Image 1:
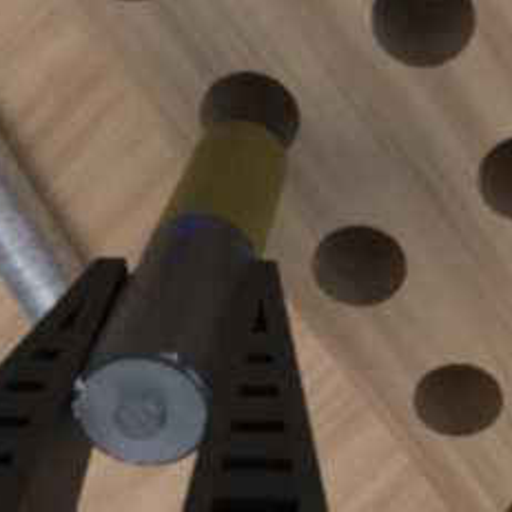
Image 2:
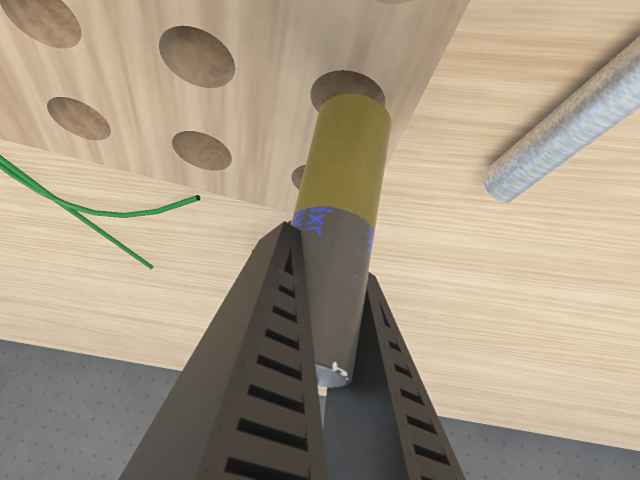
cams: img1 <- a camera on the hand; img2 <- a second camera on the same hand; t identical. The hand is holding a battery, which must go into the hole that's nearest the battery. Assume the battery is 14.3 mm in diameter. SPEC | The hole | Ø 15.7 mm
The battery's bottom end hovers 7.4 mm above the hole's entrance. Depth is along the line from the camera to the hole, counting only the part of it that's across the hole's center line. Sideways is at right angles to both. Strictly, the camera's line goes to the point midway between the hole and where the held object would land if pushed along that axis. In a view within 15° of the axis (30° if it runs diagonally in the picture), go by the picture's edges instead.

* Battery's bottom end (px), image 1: (240, 162)
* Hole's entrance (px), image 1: (249, 117)
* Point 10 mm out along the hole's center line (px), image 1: (236, 149)
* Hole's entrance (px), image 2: (347, 99)
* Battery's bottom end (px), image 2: (355, 119)
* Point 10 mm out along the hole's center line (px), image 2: (339, 137)
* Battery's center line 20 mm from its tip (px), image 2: (337, 205)
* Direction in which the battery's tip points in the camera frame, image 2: [0.19, -0.86, 0.47]
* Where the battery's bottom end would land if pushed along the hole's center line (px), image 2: (360, 92)
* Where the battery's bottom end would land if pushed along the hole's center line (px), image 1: (250, 139)
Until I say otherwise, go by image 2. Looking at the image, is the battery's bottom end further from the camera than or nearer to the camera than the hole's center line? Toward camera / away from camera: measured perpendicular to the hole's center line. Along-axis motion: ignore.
Nearer
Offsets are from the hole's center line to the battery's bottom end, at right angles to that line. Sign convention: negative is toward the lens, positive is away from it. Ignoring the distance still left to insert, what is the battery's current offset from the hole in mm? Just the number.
-2.9
